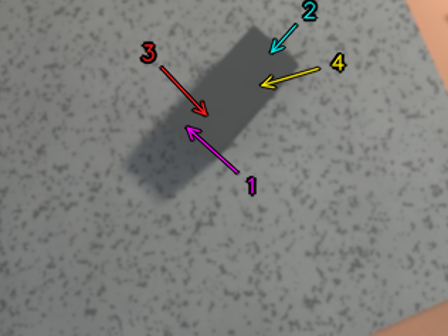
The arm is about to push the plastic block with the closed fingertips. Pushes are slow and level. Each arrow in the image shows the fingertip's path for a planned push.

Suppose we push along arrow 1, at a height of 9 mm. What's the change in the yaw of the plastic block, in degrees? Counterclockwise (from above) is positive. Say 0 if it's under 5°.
-32
